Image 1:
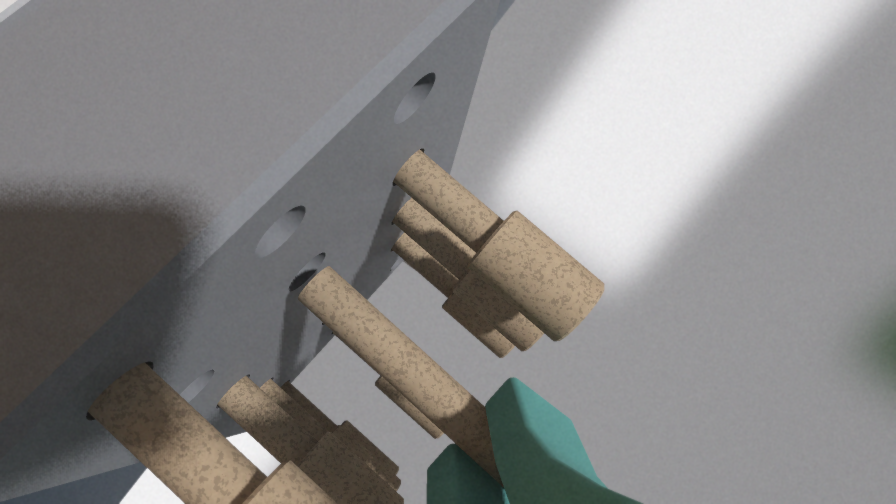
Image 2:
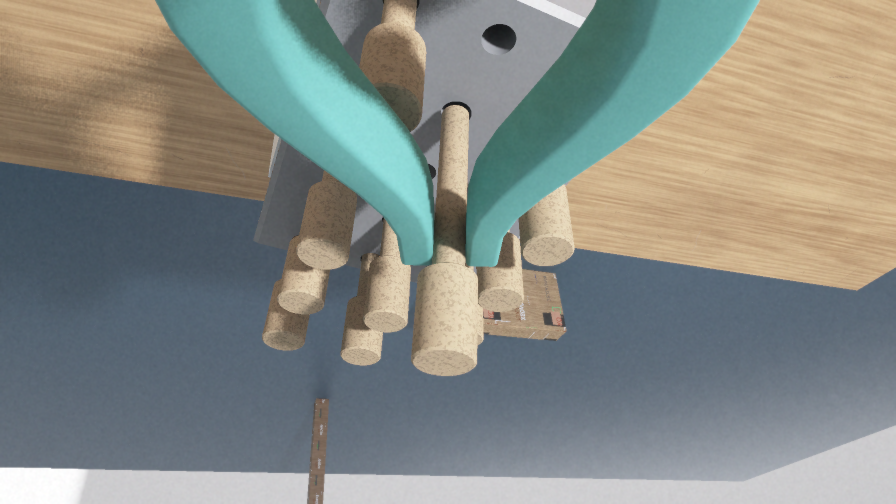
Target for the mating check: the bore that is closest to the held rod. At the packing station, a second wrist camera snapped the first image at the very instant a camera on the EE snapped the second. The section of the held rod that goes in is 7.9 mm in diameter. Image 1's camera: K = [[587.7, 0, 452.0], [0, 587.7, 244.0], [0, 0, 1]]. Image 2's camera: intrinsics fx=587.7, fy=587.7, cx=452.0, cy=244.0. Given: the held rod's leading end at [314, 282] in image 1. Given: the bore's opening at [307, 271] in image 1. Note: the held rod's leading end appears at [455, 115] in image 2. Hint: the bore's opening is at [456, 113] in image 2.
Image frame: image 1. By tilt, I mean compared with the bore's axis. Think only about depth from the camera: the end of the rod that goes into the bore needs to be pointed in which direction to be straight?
Away from the camera

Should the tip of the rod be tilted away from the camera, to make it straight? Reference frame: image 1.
Yes

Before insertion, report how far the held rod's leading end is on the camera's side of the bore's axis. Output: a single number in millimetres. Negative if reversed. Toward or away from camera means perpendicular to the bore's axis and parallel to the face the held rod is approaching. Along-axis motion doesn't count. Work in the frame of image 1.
1.2

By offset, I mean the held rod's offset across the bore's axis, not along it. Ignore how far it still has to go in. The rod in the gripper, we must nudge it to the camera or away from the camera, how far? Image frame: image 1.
Away from the camera, 1.2 mm.
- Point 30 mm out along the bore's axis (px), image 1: [434, 384]
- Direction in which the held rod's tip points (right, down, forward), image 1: [-0.75, -0.66, 0.05]
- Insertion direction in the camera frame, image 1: [-0.76, -0.65, 0.08]
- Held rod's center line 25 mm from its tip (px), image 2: [452, 180]
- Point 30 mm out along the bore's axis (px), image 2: [455, 189]
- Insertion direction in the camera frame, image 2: [0.01, -0.80, 0.61]
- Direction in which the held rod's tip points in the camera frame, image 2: [0.03, -0.81, 0.59]
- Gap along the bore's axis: 2.5 mm
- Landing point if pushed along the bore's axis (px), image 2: [455, 110]
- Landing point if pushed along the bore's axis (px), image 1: [303, 273]
